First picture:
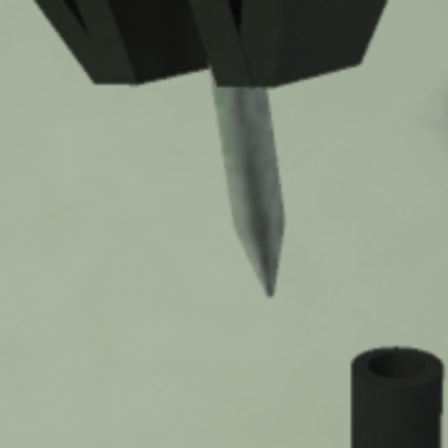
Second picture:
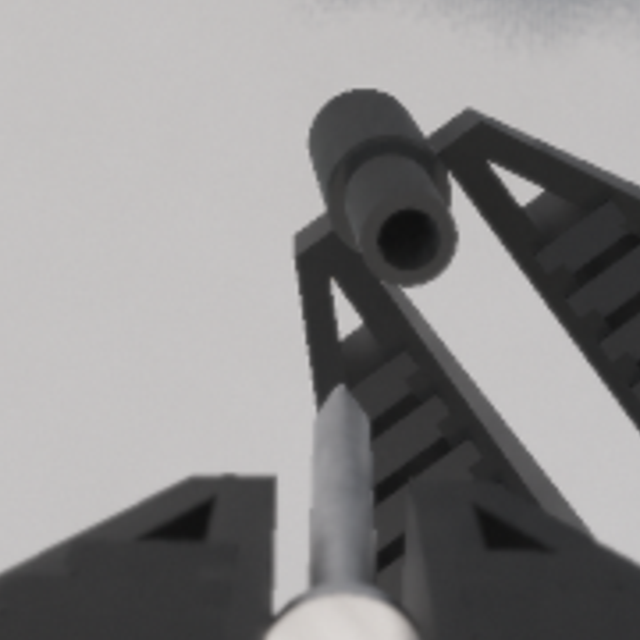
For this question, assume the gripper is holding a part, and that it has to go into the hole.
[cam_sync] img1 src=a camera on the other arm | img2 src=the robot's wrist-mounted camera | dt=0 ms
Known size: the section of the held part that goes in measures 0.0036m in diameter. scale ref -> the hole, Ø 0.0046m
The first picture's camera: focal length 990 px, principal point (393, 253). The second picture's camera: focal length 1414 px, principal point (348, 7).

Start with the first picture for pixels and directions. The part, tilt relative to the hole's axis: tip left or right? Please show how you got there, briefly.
Tip at (270, 296)
10 mm back along its center line: (250, 158)
If it were straight, that would be at (266, 158)
The difference has a component of 16.9 px left
At about 14.85 px/mm, that's 16.9 / 14.85 = 1.1 mm
Its rear end leans asin(1.1 / 10) = 6° that way, so its tip points right
Answer: right
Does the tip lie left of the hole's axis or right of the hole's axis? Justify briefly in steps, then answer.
Tip at (270, 296), hole at (397, 365)
Gap along the axis ≈ 6.8 mm
Pushed straight in, it lands at (272, 382)
Its miss has a component of 125.1 px left
Scale that way ≈ 13.4 px/mm
Offset = 125.1 / 13.4 = 9.3 mm
Answer: left
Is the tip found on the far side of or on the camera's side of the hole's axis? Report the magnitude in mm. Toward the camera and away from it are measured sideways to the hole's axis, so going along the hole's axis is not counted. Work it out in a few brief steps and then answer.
The first picture: tip at (270, 296), hole at (397, 365)
The second picture: tip at (340, 387), hole at (409, 239)
Let g be the gap along the axis, d the offset away from the first picture's camera, and s the offset to the right in the first picture
s ≈ -9.3 mm
In the first picture it looks 4.7 mm out along the axis: 0.91 g + 0.42 d + 0.03 s = 4.7
In the second picture it looks 6.9 mm out along the axis: 0.33 g - 0.92 d - 0.22 s = 6.9
Solving: g = 6.8 mm, d = -2.8 mm
Answer: camera's side, 2.8 mm
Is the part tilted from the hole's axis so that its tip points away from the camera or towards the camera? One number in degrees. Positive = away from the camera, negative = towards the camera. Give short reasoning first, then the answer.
If it were straight, the part would be seen about 69° from end-on
It's seen about 70° from end-on
Its rear end leans 70 - 69 = 1° away from the camera, so its tip points towards the camera
Answer: -1
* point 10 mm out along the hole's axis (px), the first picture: (399, 240)
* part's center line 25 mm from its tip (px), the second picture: (342, 623)
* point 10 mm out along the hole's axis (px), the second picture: (431, 286)
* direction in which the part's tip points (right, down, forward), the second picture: [-0.01, -0.21, 0.98]
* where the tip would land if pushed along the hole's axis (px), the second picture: (331, 349)
